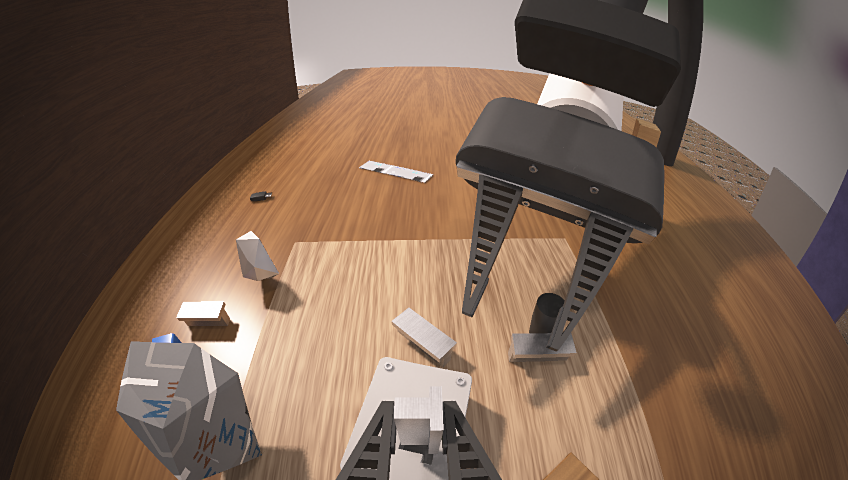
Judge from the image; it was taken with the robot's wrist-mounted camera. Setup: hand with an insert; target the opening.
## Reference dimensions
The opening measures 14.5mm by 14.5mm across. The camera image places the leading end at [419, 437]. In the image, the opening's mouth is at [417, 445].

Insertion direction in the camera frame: [0.01, 0.76, 0.65]
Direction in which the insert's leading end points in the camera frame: [0.01, 0.73, 0.68]
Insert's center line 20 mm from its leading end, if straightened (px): [419, 421]
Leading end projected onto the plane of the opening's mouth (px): [419, 443]
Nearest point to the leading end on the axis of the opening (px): [417, 438]

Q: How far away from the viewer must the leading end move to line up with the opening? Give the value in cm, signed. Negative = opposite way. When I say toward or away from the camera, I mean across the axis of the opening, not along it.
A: -0.1

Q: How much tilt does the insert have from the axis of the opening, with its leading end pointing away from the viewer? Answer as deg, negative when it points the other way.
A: 3

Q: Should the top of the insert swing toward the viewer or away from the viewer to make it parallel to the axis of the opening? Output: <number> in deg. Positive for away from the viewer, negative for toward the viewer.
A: 3

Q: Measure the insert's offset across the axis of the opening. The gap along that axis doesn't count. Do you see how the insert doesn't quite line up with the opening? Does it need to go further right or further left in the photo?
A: It needs to go further left.

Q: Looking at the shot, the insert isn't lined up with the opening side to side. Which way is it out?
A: Right

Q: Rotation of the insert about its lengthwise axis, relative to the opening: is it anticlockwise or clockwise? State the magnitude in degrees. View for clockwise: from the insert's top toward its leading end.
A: Anticlockwise, 14°

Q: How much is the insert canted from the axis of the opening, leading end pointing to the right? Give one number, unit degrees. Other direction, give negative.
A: 0
